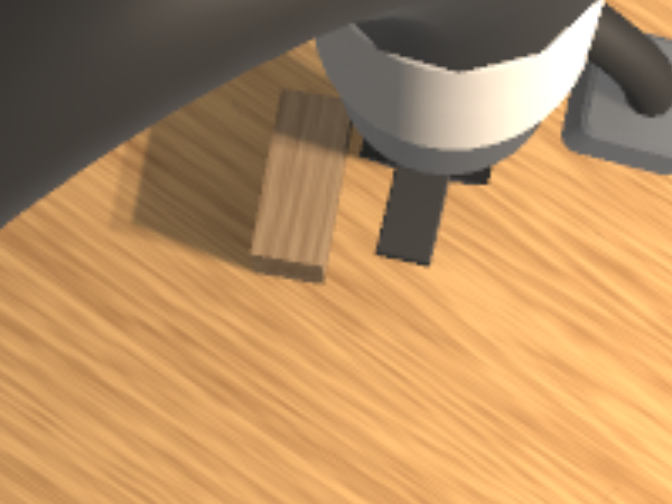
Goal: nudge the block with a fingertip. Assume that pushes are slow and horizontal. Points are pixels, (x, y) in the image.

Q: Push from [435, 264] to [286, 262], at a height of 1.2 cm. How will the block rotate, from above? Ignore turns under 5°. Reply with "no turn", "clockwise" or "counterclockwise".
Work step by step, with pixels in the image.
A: In the image, it goes mostly left.
The center of mass is at [302, 187].
The push's line passes below the center of mass.
Pushing left, below the center of mass, turns it clockwise.
Answer: clockwise
